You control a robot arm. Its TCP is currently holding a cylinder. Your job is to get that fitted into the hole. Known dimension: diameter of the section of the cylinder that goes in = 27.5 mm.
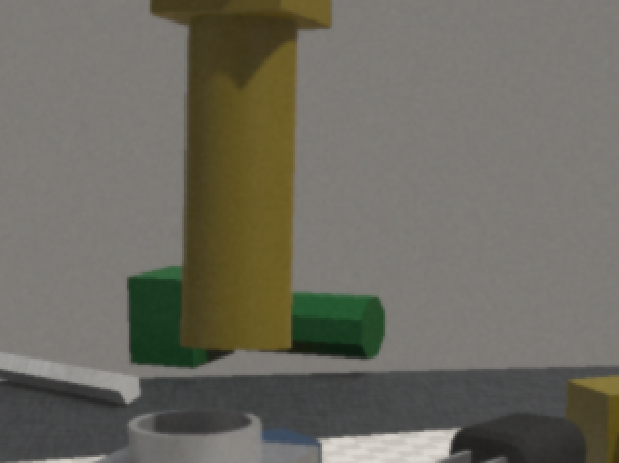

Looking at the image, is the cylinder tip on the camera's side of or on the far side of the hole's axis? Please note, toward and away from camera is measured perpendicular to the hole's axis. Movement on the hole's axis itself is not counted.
far side
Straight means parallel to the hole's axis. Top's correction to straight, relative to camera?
6° toward the camera.
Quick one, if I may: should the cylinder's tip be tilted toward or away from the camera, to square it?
Away
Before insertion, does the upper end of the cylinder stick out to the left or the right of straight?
right
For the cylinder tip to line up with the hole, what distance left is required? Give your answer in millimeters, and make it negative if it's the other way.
+10.7
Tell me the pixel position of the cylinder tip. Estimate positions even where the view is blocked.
x=235, y=346
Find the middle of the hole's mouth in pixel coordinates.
x=194, y=422
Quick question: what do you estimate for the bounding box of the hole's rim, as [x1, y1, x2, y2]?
[137, 410, 252, 435]
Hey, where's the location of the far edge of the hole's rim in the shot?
x=195, y=410
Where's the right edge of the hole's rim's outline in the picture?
x=252, y=421
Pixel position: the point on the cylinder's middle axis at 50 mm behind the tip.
x=240, y=146
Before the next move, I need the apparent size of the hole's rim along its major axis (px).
115 px
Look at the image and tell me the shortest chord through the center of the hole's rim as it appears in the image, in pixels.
25 px
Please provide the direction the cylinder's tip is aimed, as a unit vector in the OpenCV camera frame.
[-0.02, 1.00, 0.07]
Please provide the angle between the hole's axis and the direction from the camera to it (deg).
77°
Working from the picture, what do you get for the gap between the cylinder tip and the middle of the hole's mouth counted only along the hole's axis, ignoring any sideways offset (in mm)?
17.0 mm
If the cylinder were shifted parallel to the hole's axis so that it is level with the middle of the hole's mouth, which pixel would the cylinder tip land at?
x=237, y=412
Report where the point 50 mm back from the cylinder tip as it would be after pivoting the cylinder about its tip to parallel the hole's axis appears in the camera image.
x=231, y=146
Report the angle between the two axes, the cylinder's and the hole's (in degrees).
6°
